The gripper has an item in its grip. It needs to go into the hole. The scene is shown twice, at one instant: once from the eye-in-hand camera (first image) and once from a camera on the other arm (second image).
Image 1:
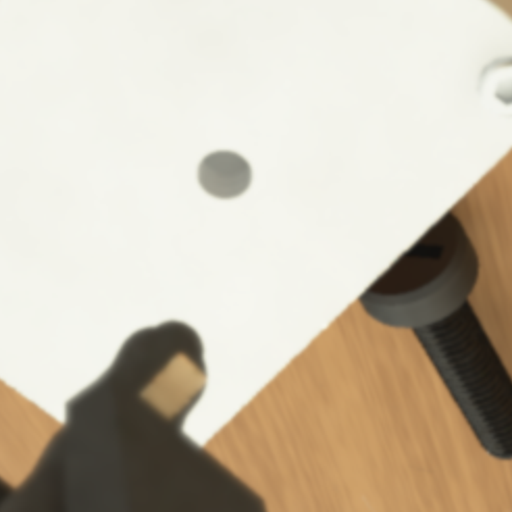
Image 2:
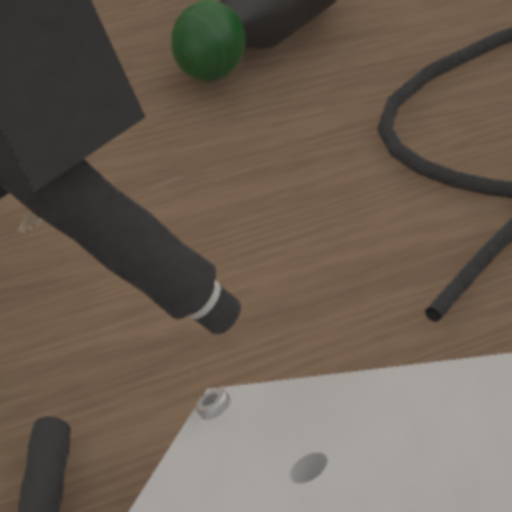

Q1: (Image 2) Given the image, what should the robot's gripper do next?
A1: Swing the item's tail end 16° right and 6° away from the camera, pivoting on its tip. Move the item 0.22 cm left and 0.35 cm away from the camera. Then slide it straight in.
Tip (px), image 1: (176, 347)
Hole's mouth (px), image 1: (224, 174)
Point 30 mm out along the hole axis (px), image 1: (210, 331)
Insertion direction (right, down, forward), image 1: [0.14, -0.36, 0.92]
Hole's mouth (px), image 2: (308, 467)
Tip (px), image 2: (226, 317)
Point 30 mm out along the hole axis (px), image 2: (201, 311)
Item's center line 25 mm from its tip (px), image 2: (75, 199)
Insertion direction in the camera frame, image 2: [0.53, 0.68, 0.51]
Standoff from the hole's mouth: 2.90 cm
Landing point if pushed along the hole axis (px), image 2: (329, 471)
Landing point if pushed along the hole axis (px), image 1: (195, 195)
